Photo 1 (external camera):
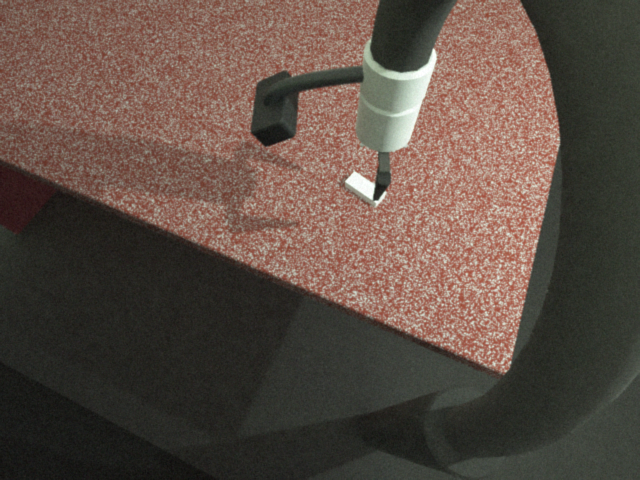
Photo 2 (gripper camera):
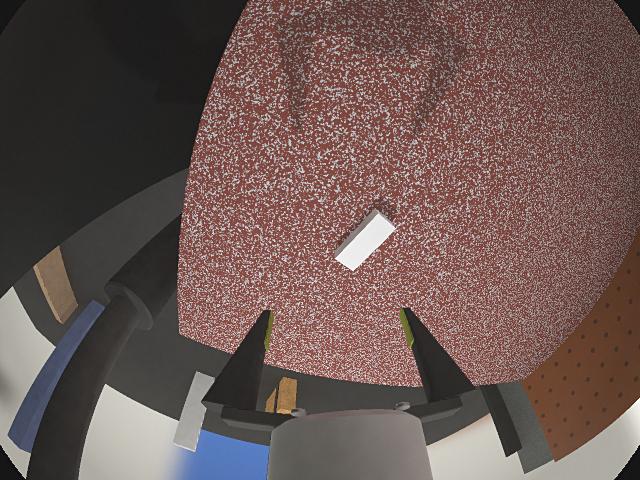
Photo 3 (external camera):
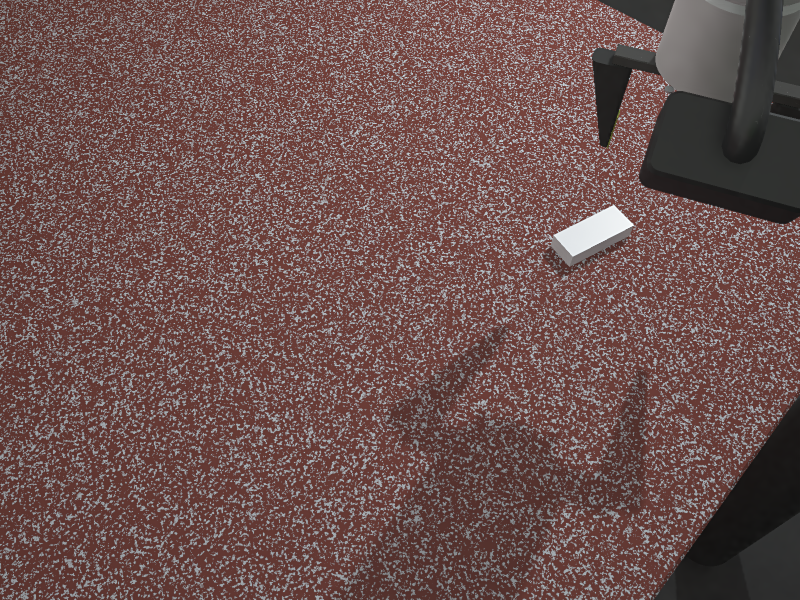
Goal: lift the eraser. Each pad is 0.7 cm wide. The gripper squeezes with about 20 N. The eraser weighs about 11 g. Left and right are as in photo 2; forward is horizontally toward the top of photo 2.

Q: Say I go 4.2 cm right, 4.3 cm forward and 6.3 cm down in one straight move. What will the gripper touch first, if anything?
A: Nothing
